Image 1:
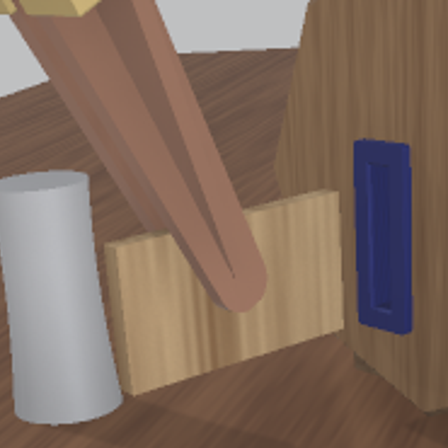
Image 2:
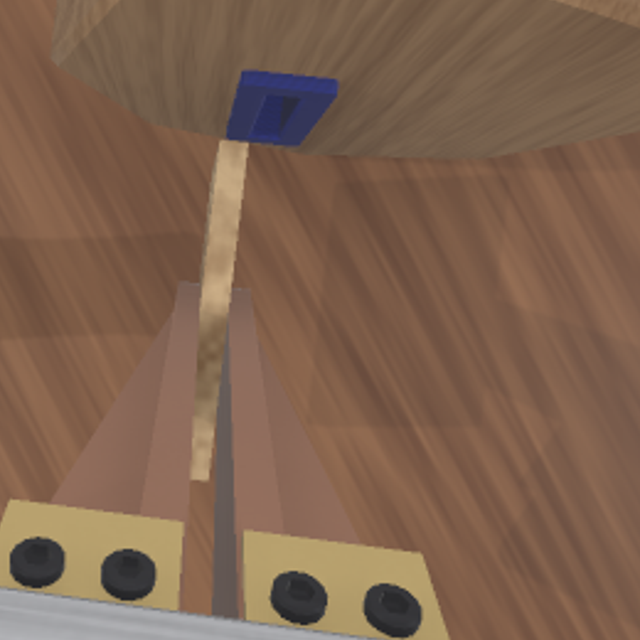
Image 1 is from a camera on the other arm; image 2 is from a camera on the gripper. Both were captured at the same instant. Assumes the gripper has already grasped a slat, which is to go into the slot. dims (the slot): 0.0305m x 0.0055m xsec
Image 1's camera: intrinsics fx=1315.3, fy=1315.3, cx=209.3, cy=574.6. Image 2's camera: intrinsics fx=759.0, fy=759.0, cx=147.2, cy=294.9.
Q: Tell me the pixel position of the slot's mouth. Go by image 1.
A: (379, 239)
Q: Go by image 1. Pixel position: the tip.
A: (334, 259)
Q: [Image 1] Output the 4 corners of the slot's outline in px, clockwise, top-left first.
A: (368, 165), (386, 167), (389, 311), (372, 306)
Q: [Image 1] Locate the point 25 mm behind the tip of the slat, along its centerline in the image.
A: (244, 285)
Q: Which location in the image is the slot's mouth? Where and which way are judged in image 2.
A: (273, 120)
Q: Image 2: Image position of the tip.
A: (228, 157)
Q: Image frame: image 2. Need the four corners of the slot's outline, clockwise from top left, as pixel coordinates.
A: (267, 95), (302, 99), (277, 139), (250, 136)
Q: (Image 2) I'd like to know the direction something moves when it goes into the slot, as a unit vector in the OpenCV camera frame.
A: [0.12, -0.99, 0.00]
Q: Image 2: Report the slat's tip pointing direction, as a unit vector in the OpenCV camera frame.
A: [0.12, -0.99, 0.00]
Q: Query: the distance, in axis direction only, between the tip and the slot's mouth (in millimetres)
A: 6.7
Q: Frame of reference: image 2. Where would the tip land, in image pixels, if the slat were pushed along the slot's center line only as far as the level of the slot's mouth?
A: (232, 121)
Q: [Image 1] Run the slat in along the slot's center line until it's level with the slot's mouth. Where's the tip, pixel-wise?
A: (357, 253)
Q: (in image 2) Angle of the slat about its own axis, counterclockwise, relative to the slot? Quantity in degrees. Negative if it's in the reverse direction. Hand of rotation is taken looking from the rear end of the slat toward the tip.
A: 0.0
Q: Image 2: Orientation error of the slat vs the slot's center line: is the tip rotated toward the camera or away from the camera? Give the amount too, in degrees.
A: 0.0 degrees
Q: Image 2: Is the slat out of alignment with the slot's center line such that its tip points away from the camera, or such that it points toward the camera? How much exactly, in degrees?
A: 0.0 degrees
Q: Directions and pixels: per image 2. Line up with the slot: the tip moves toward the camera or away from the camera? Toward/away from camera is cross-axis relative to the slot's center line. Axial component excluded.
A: toward
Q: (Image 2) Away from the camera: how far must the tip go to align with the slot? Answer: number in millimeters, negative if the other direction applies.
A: -3.6
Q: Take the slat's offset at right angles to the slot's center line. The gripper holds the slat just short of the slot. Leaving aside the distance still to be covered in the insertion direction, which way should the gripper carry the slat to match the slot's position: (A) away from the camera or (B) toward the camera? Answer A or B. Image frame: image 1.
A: B
